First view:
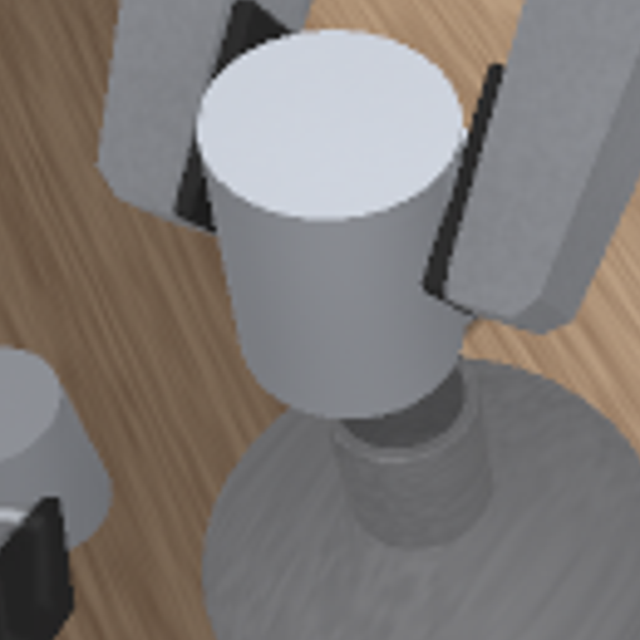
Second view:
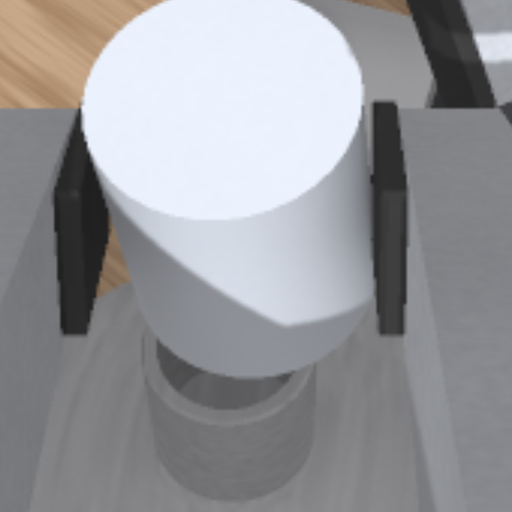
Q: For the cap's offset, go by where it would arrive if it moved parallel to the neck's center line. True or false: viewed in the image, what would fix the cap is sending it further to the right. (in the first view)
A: True
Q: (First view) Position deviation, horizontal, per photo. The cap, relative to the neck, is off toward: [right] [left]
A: Left
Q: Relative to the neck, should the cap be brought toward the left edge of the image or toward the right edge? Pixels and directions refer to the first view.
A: It should be brought toward the right edge.
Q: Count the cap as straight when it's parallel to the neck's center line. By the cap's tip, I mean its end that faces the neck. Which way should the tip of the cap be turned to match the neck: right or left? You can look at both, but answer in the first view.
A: Right
